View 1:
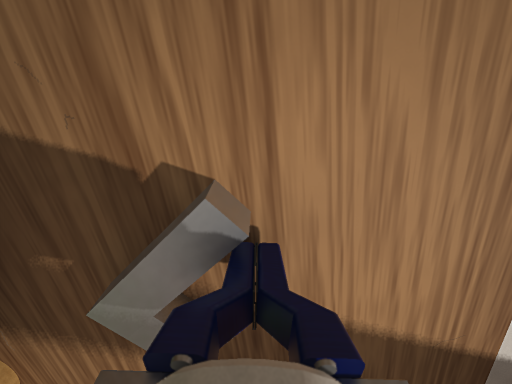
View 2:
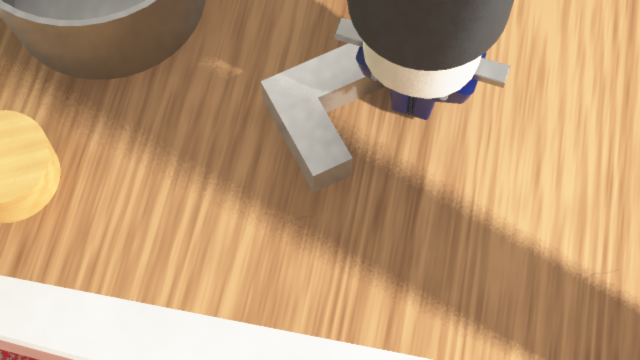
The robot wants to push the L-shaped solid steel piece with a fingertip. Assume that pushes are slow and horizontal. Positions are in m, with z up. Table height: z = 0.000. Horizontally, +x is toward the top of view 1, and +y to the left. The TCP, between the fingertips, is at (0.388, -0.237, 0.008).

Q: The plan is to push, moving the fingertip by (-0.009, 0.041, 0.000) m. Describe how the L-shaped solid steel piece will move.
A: It slides, and turns counterclockwise by about 30° (seen from above).

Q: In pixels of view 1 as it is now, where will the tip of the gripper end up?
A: (172, 273)

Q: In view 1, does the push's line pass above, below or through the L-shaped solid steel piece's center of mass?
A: Above it
